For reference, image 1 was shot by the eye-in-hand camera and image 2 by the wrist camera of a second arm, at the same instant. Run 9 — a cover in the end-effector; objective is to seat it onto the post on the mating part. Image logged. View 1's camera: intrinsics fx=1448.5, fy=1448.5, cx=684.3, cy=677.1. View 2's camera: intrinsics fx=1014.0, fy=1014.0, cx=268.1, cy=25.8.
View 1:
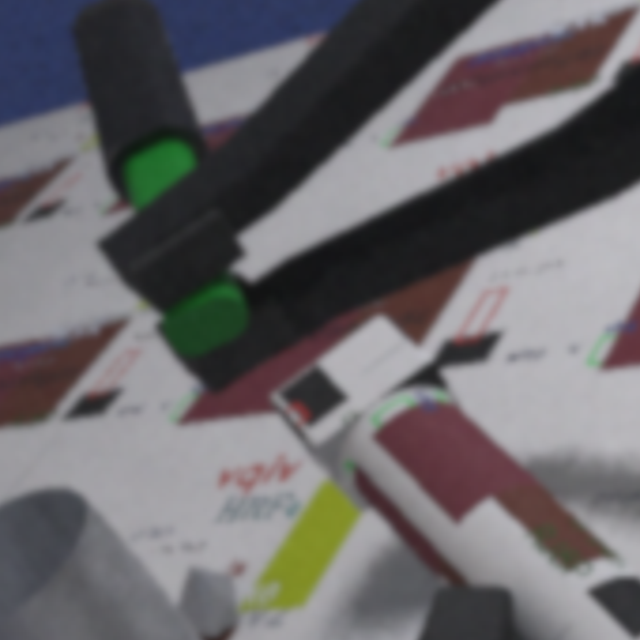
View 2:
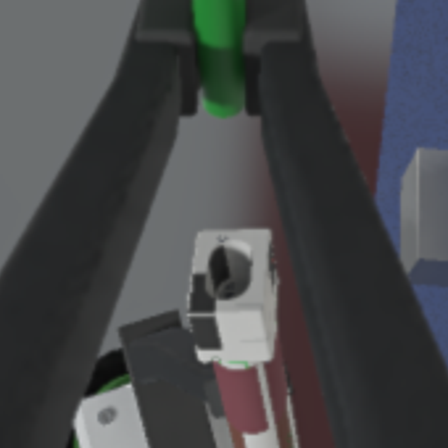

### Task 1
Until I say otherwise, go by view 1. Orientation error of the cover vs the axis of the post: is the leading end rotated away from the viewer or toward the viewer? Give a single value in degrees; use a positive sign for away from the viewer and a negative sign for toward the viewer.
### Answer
-4

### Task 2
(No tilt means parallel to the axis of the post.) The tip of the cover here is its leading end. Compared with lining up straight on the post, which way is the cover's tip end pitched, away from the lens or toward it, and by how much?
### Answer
Toward the lens, 4°

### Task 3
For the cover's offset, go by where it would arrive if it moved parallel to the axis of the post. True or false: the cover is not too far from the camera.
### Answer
True

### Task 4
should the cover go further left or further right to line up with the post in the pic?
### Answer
further left

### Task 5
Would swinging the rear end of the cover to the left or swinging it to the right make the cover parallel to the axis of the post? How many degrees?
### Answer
left, 15°
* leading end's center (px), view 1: (348, 389)
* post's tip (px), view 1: (207, 325)
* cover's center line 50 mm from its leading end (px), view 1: (538, 579)
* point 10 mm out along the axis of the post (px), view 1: (216, 356)
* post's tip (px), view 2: (224, 86)
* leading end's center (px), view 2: (229, 269)
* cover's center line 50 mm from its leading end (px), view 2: (260, 420)
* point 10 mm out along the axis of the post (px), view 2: (226, 119)
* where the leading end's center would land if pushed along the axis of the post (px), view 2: (222, 170)
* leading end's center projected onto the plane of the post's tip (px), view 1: (302, 278)

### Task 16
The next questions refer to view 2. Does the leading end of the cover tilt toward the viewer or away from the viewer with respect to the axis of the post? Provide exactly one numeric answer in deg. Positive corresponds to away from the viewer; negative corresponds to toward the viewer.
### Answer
+14

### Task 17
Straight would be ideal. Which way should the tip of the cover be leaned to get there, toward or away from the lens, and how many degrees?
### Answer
Toward the lens, 14°
